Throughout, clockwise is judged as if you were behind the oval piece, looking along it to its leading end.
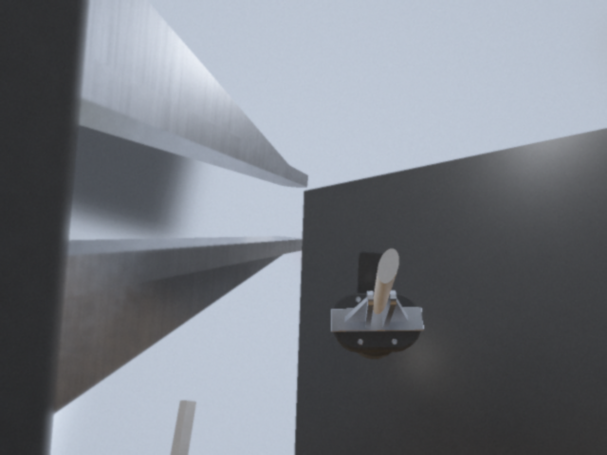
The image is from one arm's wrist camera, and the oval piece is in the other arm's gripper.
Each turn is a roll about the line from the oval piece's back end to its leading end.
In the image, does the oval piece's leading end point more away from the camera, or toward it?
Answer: Toward

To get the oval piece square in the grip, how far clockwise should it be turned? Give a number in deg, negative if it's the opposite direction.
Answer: 20
